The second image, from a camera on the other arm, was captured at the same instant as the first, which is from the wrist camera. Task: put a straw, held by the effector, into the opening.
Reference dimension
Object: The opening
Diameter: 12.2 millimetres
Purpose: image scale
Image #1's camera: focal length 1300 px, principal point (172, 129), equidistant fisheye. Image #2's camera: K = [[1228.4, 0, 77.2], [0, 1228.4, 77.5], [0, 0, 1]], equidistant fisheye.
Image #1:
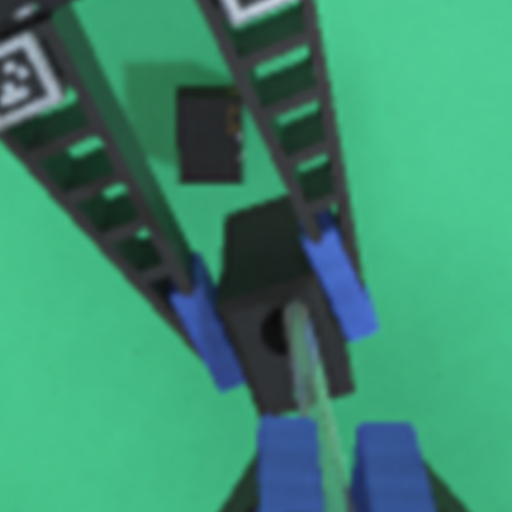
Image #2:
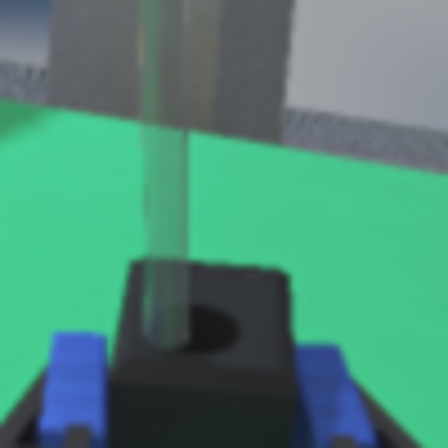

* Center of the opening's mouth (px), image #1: (287, 331)
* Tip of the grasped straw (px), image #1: (295, 313)
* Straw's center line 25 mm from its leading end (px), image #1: (300, 338)
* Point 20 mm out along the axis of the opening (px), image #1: (289, 367)
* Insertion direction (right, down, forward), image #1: [0.06, -0.23, 0.97]
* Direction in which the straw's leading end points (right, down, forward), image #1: [0.05, -0.06, 1.00]
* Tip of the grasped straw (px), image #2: (167, 335)
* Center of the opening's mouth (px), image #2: (193, 328)
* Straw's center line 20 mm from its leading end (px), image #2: (166, 200)
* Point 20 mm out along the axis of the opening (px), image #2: (206, 184)
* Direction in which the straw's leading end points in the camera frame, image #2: [0.05, 0.88, 0.47]
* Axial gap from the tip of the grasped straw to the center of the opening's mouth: 1 mm
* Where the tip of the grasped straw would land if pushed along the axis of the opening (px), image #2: (166, 342)
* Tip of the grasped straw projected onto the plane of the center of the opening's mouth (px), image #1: (295, 311)
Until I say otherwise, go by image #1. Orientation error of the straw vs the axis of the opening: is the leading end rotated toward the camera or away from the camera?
Away
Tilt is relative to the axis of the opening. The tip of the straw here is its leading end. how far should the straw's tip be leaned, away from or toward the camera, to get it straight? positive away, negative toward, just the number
-10°
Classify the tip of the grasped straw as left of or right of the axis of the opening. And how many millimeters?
2 mm right
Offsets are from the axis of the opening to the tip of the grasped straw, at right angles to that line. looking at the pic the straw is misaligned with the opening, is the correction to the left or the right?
to the left
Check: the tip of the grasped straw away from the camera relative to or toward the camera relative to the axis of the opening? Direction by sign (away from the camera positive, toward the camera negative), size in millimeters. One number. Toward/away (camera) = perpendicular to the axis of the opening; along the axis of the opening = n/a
-5
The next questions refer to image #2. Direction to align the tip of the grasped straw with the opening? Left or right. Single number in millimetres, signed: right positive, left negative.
3
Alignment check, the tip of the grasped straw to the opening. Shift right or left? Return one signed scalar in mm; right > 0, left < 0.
3
